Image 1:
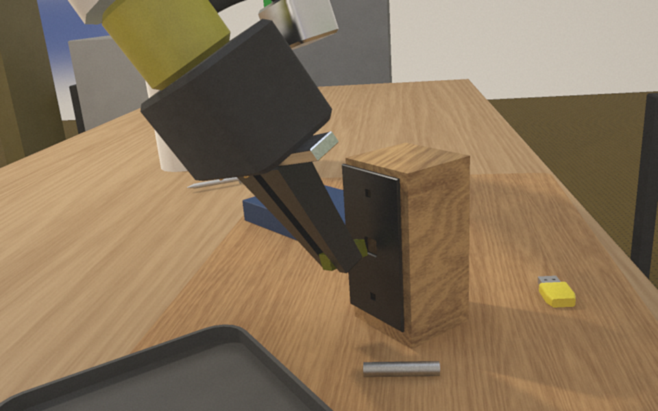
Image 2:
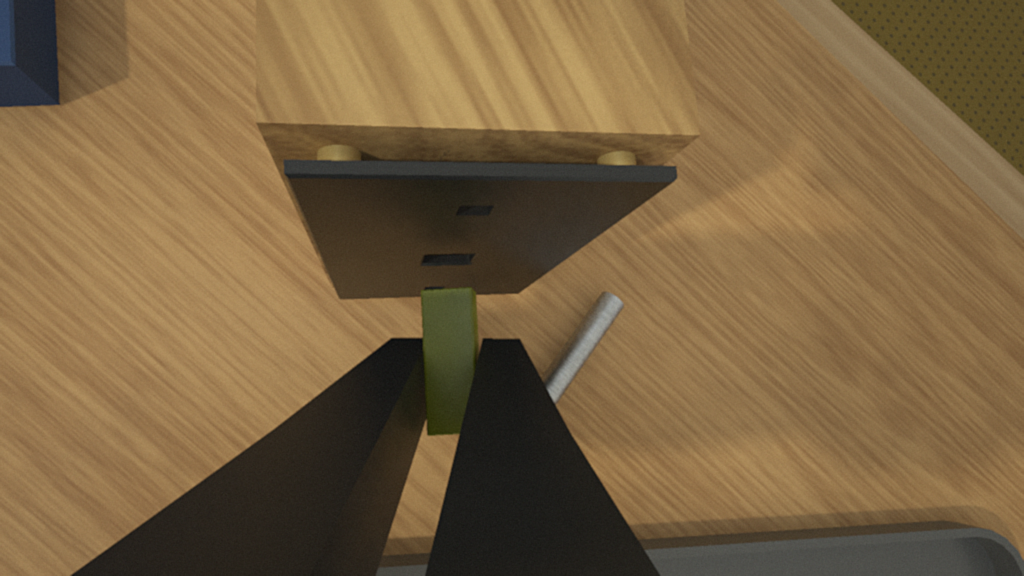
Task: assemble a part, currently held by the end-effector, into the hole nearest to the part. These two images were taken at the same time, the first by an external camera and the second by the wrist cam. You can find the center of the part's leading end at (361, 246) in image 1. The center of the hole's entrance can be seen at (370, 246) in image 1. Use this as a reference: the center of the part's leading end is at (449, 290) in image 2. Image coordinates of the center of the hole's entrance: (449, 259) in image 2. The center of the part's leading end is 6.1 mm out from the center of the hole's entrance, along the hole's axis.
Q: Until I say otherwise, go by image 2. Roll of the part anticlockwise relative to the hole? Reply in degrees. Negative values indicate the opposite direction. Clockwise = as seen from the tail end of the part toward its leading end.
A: 14.1
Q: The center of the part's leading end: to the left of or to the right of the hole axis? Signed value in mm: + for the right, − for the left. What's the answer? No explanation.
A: -0.3
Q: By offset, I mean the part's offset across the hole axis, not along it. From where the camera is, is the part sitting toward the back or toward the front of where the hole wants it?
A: front
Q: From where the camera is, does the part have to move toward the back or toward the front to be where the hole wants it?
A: back
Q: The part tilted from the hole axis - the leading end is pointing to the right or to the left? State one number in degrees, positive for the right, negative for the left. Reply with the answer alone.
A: 0.1
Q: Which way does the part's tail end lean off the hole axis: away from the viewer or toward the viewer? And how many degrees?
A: Away, 3.5°
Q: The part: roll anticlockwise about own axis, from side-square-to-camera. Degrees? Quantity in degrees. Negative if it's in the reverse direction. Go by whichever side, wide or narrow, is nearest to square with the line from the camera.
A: 7.3
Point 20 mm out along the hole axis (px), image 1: (342, 256)
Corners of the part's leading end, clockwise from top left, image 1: (354, 238), (364, 239), (368, 255), (358, 254)
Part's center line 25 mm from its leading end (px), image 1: (325, 262)
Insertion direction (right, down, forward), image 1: [0.80, -0.24, 0.55]
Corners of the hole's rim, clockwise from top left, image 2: (425, 254), (477, 253), (470, 264), (422, 265)
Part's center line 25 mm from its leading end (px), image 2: (456, 430)
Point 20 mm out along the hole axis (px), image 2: (454, 368)
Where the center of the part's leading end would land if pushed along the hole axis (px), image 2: (447, 258)
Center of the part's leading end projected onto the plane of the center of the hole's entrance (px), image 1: (369, 243)
